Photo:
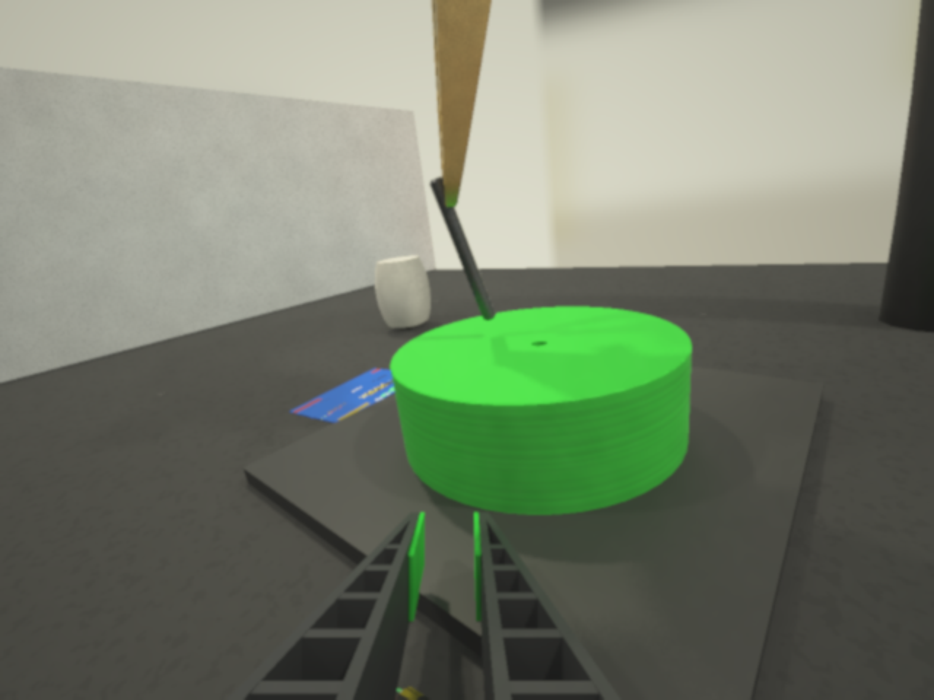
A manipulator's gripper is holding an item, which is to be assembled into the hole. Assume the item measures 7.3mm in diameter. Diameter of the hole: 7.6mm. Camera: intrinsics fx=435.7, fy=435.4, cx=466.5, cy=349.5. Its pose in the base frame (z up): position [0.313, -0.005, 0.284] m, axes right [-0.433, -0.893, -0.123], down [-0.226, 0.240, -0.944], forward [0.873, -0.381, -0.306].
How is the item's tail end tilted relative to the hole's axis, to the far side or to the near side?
near side

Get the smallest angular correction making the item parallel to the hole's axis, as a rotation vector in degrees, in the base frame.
[14, -4, 0]

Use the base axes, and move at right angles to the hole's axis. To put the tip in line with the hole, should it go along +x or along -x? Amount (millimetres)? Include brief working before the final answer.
Move right ≈ 23.1 mm, along [-0.50, -0.86, 0.00]
Move to the far side ≈ -20.2 mm, along [0.86, -0.50, 0.00]
x: 23.1 × -0.5 + -20.2 × 0.86 = -28.9 mm
So: 28.9 mm -x

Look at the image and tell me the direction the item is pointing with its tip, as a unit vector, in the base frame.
[-0.07, -0.24, -0.97]

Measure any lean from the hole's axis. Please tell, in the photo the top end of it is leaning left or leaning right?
left
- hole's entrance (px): [539, 343]
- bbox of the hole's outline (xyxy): [531, 341, 547, 346]
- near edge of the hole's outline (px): [539, 345]
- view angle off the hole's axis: 72°
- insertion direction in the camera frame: [0.12, 0.94, 0.31]
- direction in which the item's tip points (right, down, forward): [0.37, 0.87, 0.32]
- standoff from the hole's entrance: 9.6 mm
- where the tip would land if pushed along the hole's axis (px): [492, 336]
